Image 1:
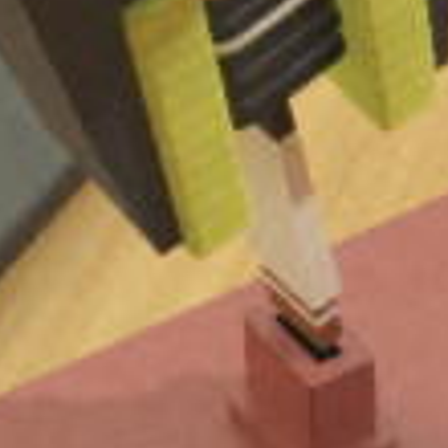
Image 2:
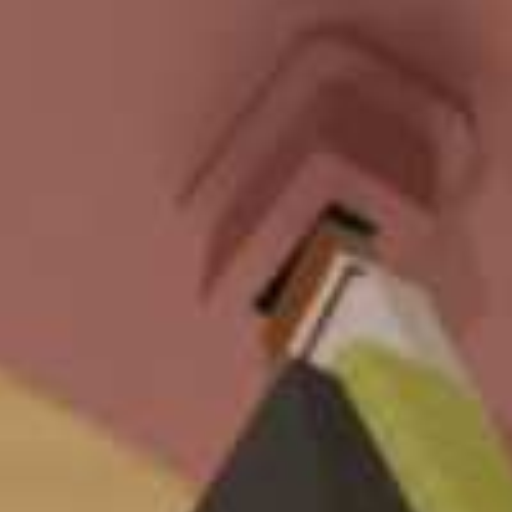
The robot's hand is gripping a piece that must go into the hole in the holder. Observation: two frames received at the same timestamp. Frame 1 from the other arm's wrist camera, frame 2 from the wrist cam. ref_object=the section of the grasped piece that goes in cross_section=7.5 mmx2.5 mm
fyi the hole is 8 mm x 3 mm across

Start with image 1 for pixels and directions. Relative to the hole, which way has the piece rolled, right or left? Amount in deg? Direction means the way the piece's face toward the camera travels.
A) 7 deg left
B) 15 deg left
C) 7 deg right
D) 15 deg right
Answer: C
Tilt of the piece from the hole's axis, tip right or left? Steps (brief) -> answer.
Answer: Tip at (306,320)
30 mm back along its center line: (264,136)
If it were straight, that would be at (297,67)
The difference has a component of 35.0 px left
At about 11.69 px/mm, that's 35.0 / 11.69 = 3.0 mm
Its back end leans asin(3.0 / 30) = 6° that way, so its tip points right
So: right
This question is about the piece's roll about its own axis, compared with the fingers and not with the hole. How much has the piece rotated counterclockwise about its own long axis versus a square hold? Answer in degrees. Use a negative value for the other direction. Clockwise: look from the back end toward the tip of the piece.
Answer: 4
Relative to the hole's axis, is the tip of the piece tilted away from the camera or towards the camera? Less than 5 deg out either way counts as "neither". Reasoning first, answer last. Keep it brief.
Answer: If it were straight, the piece would be seen about 47° from end-on
It's seen about 32° from end-on
Its back end leans 47 - 32 = 15° towards the camera, so its tip points away from the camera
So: away
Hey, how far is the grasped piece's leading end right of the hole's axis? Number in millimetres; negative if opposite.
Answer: -0.1
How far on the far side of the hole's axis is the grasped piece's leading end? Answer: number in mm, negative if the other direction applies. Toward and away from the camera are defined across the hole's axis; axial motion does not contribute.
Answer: 0.2
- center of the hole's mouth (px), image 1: (308,334)
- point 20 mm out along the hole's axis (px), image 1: (302,171)
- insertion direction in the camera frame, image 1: [-0.02, 0.73, 0.68]
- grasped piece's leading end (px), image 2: (310,284)
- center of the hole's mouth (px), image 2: (313,267)
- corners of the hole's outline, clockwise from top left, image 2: (331,198), (380,227), (296,335), (249,307)
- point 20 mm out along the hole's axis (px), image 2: (294,451)
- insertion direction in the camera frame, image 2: [0.27, -0.37, 0.89]
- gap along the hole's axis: 1.7 mm
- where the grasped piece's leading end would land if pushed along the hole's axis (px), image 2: (311,270)
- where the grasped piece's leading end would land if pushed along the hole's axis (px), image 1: (307,333)
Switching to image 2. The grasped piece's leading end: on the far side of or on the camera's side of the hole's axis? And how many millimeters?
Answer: 0.2 mm to the far side
